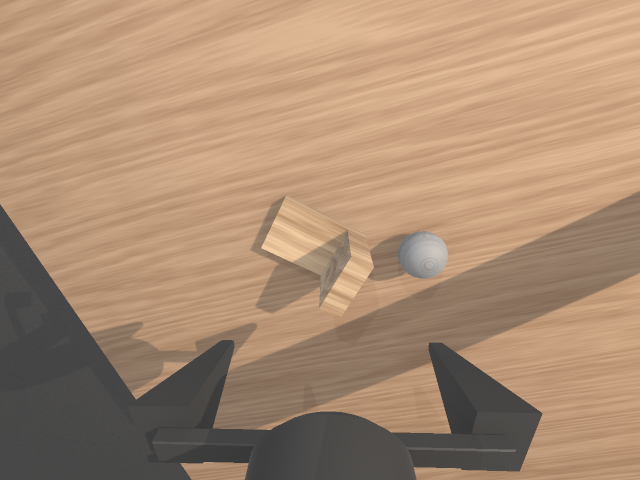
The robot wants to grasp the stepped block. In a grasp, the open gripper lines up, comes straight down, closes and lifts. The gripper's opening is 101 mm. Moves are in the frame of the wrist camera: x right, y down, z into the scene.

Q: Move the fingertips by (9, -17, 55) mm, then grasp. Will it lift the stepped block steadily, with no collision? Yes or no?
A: No
